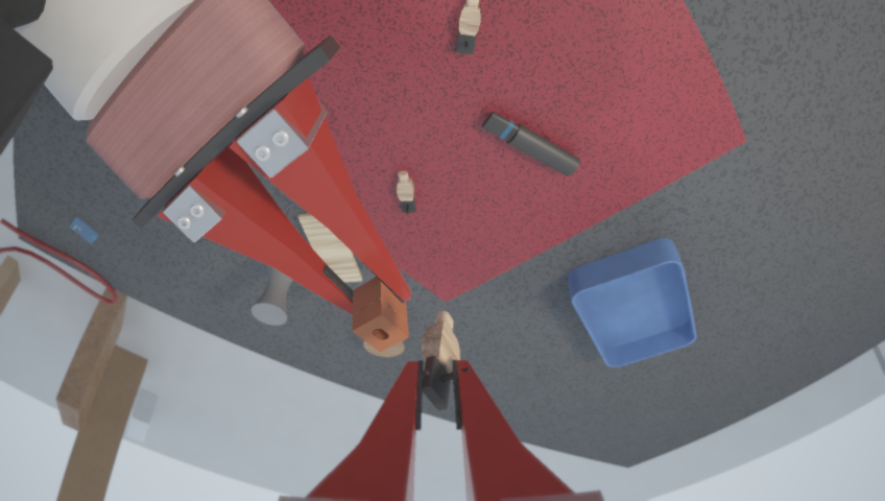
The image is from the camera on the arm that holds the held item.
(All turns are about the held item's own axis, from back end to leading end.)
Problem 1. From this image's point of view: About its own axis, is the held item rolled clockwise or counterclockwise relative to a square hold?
counterclockwise
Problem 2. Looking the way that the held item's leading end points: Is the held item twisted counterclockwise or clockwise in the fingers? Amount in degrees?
counterclockwise, 29°
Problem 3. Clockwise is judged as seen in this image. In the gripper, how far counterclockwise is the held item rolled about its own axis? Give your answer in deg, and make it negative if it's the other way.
29
